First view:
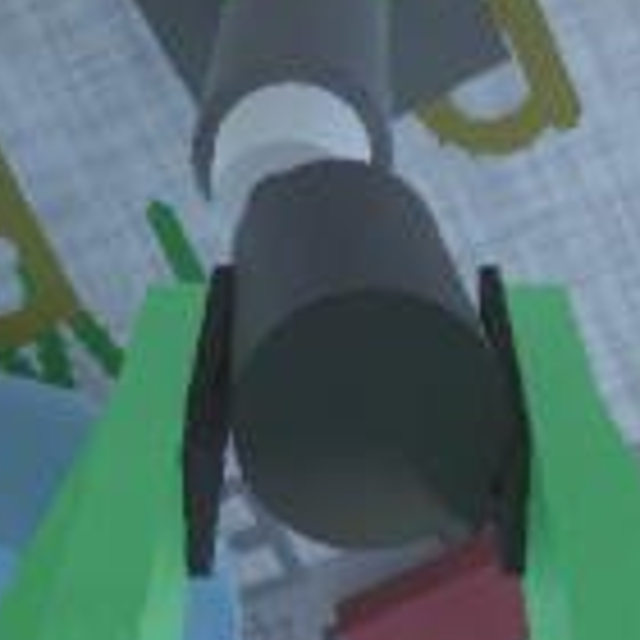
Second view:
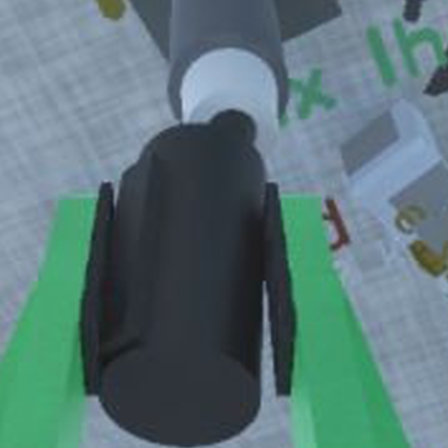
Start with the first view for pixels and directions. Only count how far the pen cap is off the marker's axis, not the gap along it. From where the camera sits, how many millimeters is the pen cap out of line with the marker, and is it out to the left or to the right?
5 mm, to the right

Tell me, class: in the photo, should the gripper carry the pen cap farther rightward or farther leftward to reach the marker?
It should carry it farther leftward.

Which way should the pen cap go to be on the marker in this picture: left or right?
left

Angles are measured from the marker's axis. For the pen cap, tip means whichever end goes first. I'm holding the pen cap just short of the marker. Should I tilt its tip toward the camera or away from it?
Toward the camera.

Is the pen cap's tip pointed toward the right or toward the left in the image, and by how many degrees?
Toward the left, 3°

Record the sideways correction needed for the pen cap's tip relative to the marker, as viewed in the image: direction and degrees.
Right, 3°

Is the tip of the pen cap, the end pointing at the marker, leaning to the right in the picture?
No
